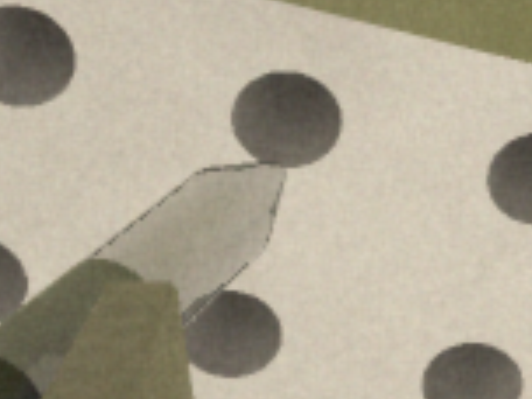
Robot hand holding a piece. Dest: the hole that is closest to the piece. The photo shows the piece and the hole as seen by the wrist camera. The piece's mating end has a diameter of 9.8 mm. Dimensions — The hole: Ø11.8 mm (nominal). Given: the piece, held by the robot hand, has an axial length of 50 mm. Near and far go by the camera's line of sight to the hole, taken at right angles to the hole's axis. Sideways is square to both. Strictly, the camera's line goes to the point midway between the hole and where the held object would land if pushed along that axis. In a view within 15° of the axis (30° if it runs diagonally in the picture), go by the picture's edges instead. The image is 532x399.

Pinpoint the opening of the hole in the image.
(286, 120)

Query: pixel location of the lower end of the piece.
(275, 171)

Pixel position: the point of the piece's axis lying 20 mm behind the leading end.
(147, 282)

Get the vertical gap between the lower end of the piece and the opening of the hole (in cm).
1.0

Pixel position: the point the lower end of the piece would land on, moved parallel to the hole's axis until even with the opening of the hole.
(295, 119)

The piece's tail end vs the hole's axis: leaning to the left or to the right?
Left

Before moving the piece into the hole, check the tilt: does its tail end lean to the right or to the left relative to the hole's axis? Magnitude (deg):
19 degrees left

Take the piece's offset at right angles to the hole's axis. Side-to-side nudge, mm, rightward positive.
-1 mm

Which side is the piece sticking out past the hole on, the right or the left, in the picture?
right
